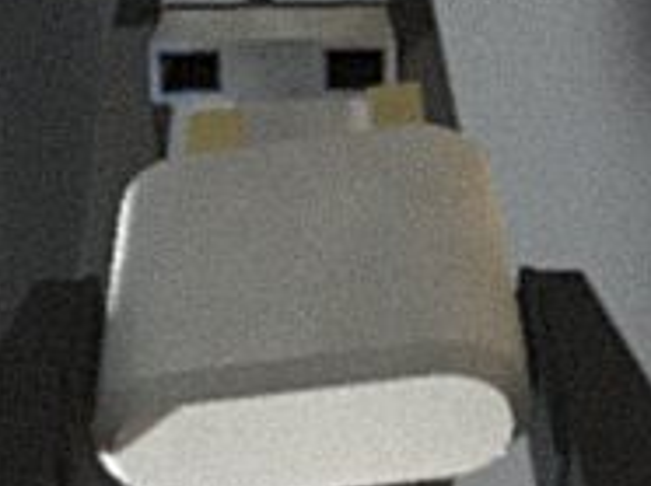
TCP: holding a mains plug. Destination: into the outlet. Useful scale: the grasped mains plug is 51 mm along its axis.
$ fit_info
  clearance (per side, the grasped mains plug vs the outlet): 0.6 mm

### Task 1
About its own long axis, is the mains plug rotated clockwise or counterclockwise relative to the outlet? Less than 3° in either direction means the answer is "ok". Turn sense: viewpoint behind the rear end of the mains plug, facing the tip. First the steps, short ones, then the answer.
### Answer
Across its tip, its midline runs from (192, 123) to (420, 91)
Matched to the outlet, that would run from (190, 109) to (421, 105)
So it's rolled about 9° counterclockwise
Answer: counterclockwise
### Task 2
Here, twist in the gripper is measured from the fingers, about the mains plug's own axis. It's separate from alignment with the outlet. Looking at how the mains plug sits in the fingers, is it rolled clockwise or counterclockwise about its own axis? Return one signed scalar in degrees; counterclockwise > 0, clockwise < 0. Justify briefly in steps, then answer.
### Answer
Across its tip, its midline runs from (192, 123) to (420, 91)
Square in the fingers, that would run from (190, 109) to (421, 105)
So it's rolled about 9° counterclockwise
Answer: 9
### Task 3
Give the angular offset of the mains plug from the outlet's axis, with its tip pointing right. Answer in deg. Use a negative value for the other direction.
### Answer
-1
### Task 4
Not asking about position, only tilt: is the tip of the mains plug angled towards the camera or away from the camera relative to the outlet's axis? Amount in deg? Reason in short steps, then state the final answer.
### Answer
If it were straight, the mains plug would be seen about 18° from end-on
It's seen about 38° from end-on
Its rear end leans 38 - 18 = 20° away from the camera, so its tip points towards the camera
Answer: towards, 20°
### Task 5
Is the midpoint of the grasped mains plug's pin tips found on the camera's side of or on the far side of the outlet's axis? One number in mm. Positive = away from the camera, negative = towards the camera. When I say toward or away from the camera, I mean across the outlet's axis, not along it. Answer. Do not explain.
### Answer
0.2
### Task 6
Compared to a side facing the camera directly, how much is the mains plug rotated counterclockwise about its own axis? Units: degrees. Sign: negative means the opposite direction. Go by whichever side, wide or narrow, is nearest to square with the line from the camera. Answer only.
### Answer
9
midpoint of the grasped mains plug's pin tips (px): (305, 107)
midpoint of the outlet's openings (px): (272, 70)
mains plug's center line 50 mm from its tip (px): (312, 432)
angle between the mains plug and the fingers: 0°
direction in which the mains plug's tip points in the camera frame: [-0.02, -0.65, 0.76]
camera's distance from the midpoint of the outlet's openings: 17.6 cm
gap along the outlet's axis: 15.2 mm
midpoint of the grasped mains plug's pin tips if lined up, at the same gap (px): (270, 105)
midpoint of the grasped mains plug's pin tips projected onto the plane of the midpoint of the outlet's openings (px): (305, 72)
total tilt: 20°
